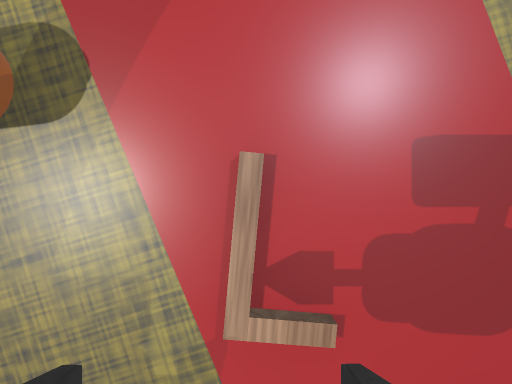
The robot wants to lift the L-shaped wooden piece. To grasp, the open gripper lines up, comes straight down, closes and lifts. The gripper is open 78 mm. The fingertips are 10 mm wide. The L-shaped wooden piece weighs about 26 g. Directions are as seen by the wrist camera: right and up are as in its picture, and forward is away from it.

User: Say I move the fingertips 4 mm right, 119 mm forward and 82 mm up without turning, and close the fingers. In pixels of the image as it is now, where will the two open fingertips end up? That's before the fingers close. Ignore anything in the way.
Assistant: (180, 152) and (303, 153)

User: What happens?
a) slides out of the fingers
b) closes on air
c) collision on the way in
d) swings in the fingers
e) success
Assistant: e

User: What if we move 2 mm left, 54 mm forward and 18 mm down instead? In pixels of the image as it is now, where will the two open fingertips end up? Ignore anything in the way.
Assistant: (134, 359) and (307, 359)

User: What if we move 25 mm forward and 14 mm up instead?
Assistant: (115, 306) and (324, 306)
